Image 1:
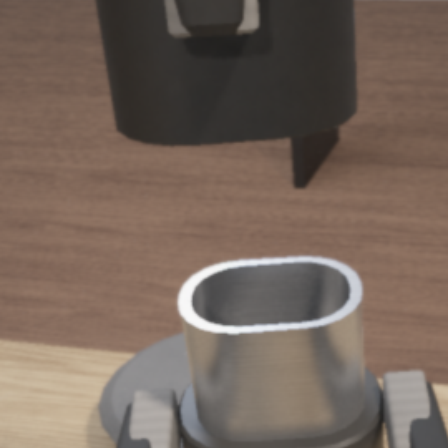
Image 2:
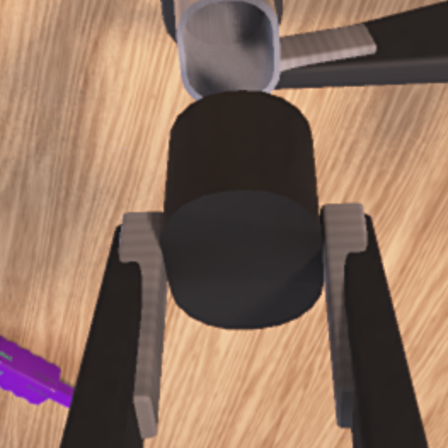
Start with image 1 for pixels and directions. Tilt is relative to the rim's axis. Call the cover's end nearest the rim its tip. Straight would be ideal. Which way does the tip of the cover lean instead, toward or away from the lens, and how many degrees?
Toward the lens, 5°

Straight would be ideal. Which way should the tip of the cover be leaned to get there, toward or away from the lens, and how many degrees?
Away from the lens, 5°

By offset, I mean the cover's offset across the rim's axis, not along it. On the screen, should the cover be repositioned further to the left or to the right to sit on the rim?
It should be repositioned further to the right.

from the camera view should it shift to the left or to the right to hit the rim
to the right
